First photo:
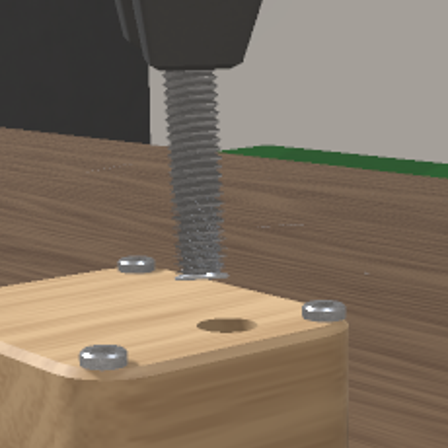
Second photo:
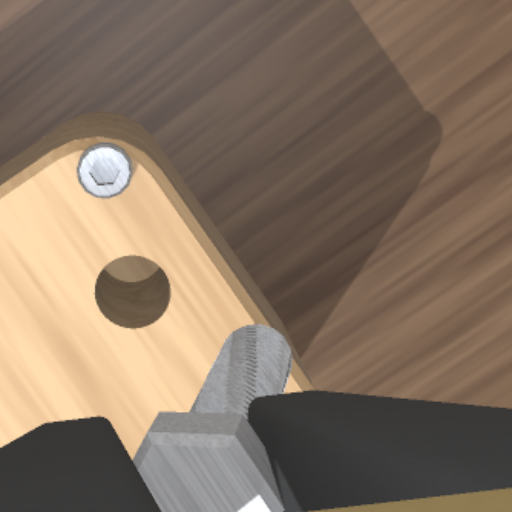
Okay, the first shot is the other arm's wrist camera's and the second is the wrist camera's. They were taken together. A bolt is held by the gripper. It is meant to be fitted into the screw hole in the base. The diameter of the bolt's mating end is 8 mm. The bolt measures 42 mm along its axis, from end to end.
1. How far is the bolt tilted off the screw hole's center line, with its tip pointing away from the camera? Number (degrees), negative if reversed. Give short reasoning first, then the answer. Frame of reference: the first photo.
If it were straight, the bolt would be seen about 78° from end-on
It's seen about 91° from end-on
Its rear end leans 91 - 78 = 13° farther from the camera, so its tip points closer to the camera
So: -13
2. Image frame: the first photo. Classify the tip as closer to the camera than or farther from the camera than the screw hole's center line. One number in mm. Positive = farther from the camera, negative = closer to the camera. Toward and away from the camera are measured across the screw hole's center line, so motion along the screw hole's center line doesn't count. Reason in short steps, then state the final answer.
The first photo: tip at (201, 279), screw hole at (227, 325)
The second photo: tip at (257, 356), screw hole at (132, 292)
Let g be the gap along the axis, d the offset away from the first photo's camera, and s the offset to the right in the first photo
s ≈ -3.6 mm
In the first photo it looks 6.5 mm out along the axis: 0.97 g + 0.24 d = 6.5
In the second photo it looks 13.8 mm across the axis (right is positive): -0.99 d + 0.12 s = 13.8
Solving: g = 10.3 mm, d = -14.4 mm
So: -14.4
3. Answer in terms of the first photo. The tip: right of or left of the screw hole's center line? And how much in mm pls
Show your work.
Tip at (201, 279), screw hole at (227, 325)
Gap along the axis ≈ 10.3 mm
Pushed straight in, it lands at (202, 349)
Its miss has a component of 24.7 px left
Scale that way ≈ 6.79 px/mm
Offset = 24.7 / 6.79 = 3.6 mm
So: Left, 3.6 mm
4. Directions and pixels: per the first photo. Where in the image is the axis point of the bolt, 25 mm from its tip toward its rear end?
(191, 104)
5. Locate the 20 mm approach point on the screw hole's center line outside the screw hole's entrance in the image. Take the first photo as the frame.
(225, 195)
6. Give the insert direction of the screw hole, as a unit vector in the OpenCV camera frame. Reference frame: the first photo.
[0.02, 0.99, 0.16]
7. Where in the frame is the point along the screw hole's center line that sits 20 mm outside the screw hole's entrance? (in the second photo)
(134, 335)
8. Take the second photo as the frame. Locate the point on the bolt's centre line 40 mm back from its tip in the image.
(198, 496)
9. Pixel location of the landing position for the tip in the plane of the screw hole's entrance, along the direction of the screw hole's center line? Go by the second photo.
(248, 332)
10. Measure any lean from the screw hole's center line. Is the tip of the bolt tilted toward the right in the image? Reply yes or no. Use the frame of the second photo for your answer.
yes
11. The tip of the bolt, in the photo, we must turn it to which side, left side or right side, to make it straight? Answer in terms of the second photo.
left
